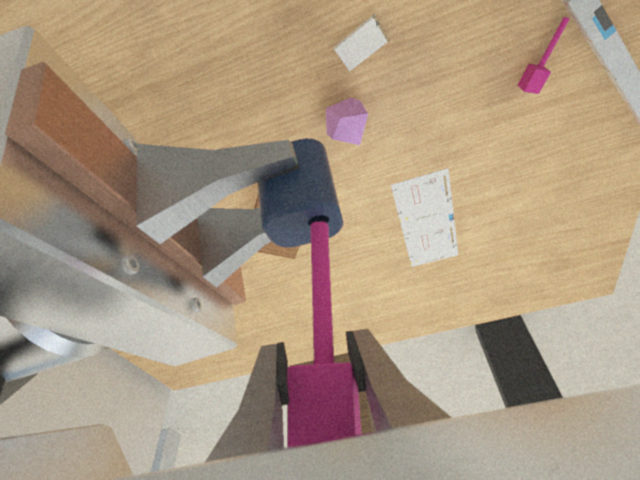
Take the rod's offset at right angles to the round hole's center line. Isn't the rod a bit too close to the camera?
No

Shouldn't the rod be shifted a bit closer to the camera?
Yes

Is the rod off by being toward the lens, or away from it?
Away from the lens, 1 mm.

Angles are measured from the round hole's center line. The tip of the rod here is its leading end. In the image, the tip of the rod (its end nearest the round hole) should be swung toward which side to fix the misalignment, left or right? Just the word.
left

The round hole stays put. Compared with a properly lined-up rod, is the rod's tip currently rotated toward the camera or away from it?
The tip is rotated 4° toward the camera.

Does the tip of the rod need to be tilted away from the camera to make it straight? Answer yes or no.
yes
